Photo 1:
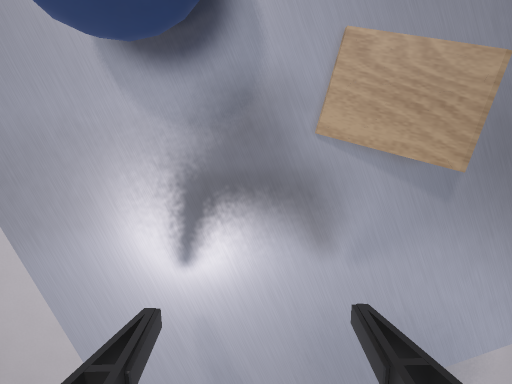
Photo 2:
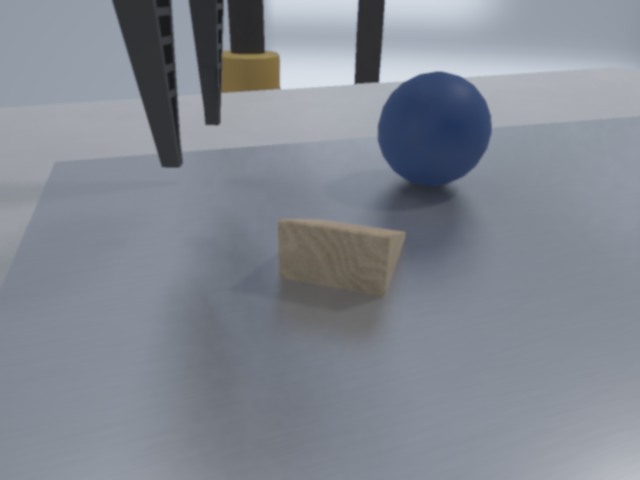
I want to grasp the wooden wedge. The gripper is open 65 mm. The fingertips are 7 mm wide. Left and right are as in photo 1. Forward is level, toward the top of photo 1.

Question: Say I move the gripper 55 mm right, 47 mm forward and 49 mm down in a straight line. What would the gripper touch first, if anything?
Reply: The table
